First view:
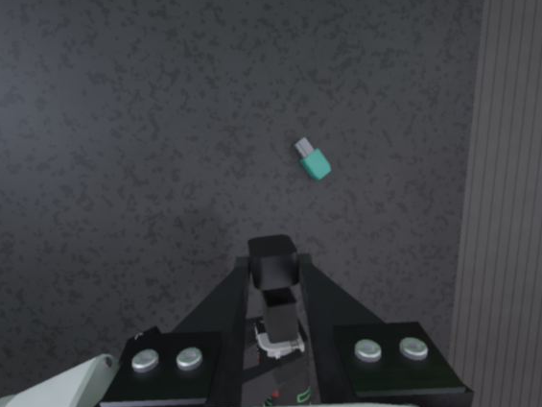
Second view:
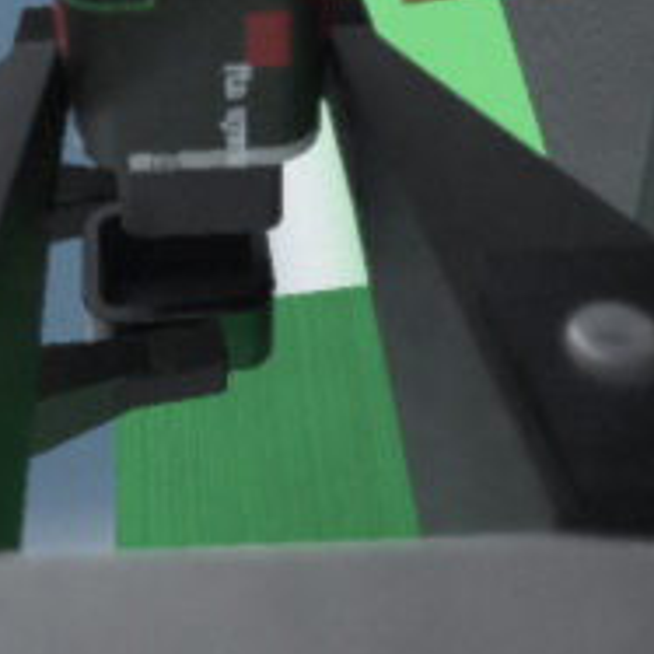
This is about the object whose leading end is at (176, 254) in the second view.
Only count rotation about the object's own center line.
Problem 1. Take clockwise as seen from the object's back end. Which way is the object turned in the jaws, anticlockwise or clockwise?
anticlockwise
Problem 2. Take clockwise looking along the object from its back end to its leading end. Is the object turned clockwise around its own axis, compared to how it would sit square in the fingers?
no
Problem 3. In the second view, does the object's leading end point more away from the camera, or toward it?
toward
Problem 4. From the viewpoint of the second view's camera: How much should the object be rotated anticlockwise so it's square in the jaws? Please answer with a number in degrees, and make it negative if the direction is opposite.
7.2
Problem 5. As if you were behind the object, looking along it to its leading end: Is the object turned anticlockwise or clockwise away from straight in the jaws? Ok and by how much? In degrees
7.2° anticlockwise
